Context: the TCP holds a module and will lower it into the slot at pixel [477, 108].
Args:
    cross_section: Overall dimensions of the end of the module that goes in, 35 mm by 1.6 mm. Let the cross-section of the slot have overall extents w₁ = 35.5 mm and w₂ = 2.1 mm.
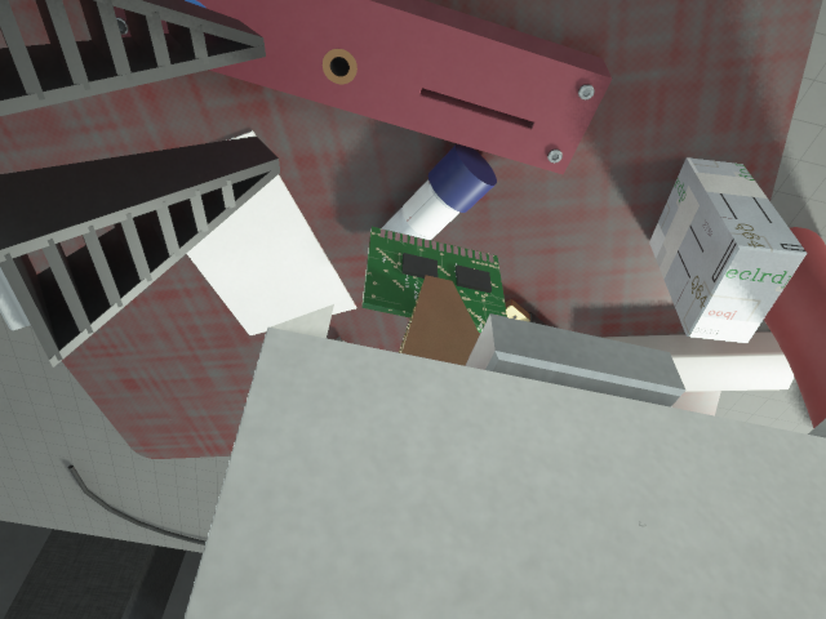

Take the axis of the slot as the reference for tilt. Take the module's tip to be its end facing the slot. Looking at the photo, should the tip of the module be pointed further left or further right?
It should be pointed further right.
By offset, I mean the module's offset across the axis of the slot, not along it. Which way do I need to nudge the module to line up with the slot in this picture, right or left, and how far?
Right, 11.2 mm
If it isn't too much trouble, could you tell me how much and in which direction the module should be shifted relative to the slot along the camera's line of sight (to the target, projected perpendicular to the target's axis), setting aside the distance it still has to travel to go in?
18.7 mm toward the camera
